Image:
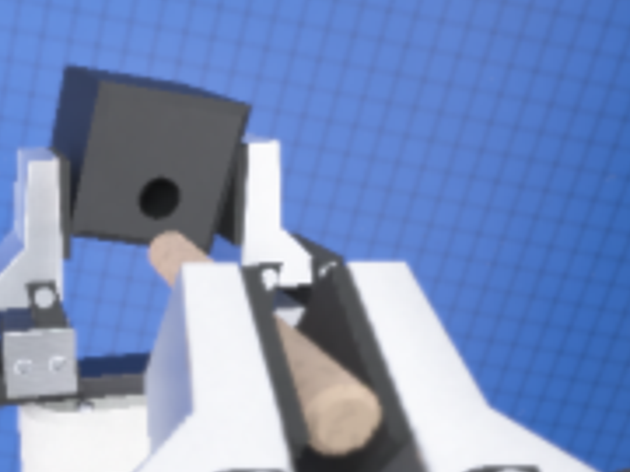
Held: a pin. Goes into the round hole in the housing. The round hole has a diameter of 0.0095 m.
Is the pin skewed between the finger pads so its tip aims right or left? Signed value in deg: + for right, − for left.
0.0

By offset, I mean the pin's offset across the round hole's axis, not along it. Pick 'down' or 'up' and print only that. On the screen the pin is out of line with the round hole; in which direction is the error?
down

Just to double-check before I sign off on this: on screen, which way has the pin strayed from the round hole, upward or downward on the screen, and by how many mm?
Downward, 4 mm

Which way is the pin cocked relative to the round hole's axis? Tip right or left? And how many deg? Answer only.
right, 1.9 deg

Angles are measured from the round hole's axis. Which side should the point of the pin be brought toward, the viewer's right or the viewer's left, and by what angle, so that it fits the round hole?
The viewer's left, 1.9°

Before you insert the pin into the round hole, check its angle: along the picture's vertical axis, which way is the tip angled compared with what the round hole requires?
Down

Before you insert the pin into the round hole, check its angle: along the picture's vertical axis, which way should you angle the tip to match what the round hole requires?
Up

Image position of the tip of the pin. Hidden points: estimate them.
[167, 251]

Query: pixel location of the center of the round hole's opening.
[159, 198]

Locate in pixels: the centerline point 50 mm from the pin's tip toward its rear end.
[259, 340]

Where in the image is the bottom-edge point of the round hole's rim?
[157, 219]

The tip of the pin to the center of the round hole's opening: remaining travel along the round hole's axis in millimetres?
28 mm

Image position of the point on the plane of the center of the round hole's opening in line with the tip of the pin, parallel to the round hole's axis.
[134, 214]

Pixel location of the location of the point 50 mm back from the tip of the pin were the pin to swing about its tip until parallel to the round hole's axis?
[268, 362]

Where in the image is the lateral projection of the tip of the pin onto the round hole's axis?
[196, 232]
